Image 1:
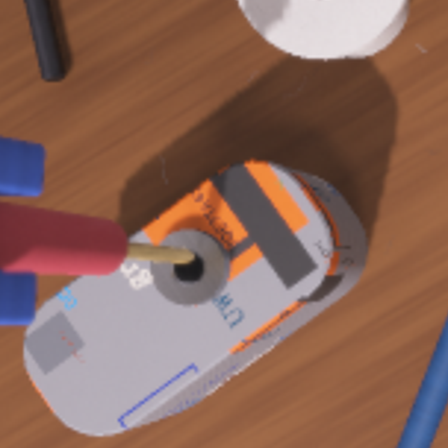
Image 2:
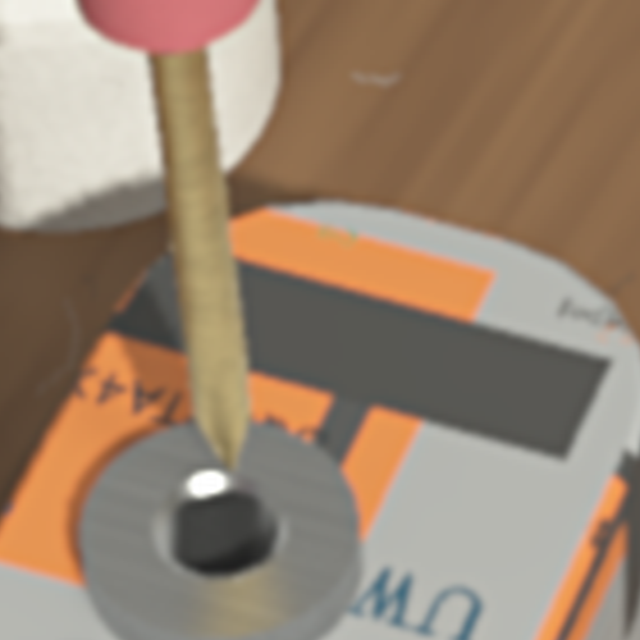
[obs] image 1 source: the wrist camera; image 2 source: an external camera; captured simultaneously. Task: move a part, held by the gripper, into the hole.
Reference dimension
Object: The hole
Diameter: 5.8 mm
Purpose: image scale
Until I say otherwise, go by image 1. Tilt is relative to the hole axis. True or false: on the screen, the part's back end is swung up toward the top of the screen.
True
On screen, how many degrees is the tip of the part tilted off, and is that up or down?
2.0°, down
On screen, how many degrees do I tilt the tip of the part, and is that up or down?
2.0°, up
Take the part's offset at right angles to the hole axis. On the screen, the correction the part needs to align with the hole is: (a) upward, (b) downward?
(b) downward
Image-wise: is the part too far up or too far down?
Too far up
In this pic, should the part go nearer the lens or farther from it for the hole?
Farther
